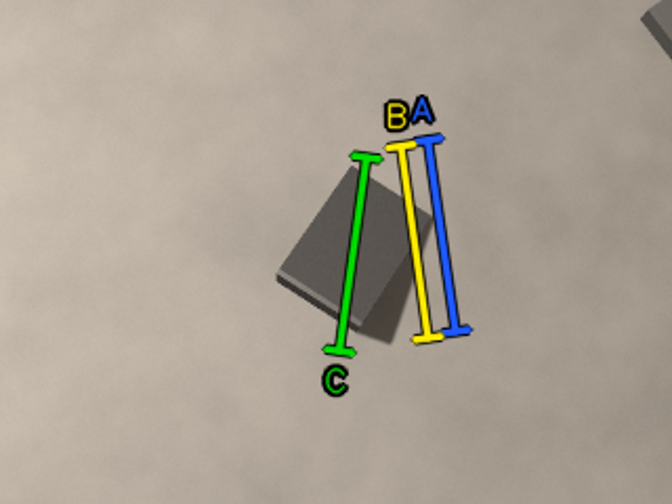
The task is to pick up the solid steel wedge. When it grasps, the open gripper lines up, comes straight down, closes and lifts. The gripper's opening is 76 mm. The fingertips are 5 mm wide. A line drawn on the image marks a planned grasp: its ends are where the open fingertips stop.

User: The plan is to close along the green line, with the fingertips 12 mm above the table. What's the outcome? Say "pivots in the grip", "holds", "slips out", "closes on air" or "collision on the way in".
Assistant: slips out
